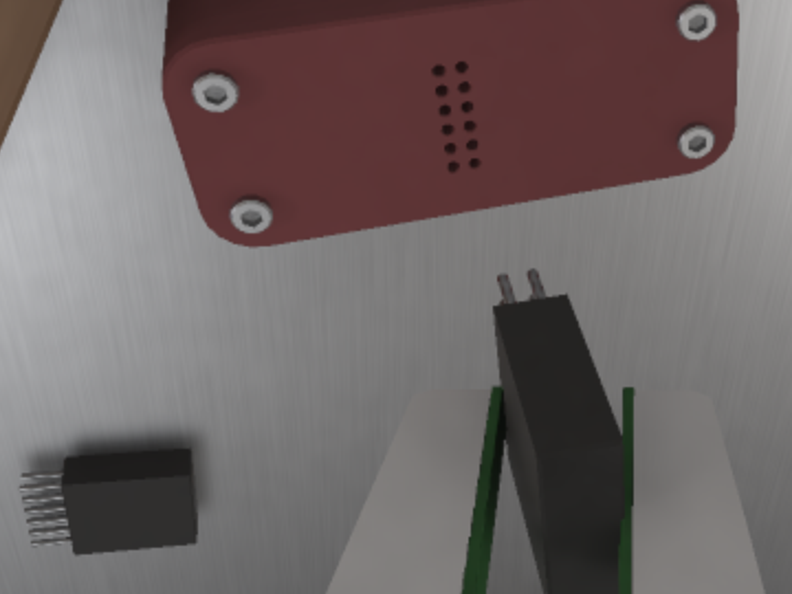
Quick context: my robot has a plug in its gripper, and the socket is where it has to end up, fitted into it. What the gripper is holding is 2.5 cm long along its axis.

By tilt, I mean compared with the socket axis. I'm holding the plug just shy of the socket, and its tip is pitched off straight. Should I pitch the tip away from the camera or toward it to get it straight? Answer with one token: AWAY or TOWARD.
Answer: TOWARD
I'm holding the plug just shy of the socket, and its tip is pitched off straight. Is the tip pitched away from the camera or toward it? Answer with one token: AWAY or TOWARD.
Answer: AWAY
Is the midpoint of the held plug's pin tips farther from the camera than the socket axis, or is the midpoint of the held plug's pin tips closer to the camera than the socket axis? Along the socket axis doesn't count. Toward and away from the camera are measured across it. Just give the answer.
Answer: Closer
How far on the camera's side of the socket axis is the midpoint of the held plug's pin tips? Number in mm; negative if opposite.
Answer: 1.6
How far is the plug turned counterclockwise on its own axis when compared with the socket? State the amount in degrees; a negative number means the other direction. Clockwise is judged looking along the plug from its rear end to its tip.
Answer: -2.1
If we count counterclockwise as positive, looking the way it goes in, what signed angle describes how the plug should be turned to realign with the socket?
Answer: 2.1°
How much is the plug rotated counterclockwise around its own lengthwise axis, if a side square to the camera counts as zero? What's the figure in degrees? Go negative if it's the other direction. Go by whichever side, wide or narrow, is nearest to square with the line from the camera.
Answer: -10.1
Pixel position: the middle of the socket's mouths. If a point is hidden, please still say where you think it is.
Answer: (457, 118)
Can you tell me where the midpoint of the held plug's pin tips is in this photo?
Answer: (522, 335)
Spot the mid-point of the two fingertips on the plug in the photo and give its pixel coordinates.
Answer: (564, 407)
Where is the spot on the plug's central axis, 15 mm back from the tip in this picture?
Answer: (557, 446)
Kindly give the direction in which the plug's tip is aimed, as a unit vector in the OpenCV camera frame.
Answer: [-0.27, -0.55, 0.79]
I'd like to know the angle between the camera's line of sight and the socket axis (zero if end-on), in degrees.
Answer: 31.2
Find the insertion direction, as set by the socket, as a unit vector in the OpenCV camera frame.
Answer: [-0.27, -0.62, 0.74]
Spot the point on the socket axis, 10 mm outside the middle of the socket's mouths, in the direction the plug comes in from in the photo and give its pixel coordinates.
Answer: (471, 165)
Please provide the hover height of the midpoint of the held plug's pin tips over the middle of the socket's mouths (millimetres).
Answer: 40.5
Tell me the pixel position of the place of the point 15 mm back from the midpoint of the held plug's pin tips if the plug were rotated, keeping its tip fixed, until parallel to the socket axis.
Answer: (557, 457)
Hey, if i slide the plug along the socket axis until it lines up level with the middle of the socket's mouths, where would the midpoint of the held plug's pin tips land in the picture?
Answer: (456, 106)
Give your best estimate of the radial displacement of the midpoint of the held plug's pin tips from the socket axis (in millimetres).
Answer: 1.6
